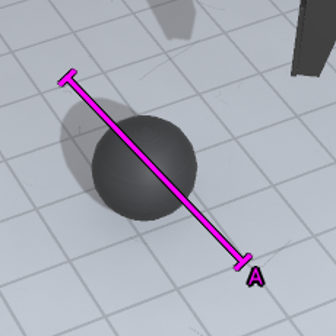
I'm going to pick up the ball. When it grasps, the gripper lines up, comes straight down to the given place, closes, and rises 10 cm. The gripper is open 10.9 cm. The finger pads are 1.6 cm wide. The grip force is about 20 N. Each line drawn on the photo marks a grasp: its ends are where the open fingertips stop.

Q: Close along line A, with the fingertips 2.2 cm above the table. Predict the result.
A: It's held firmly, and lifts cleanly.
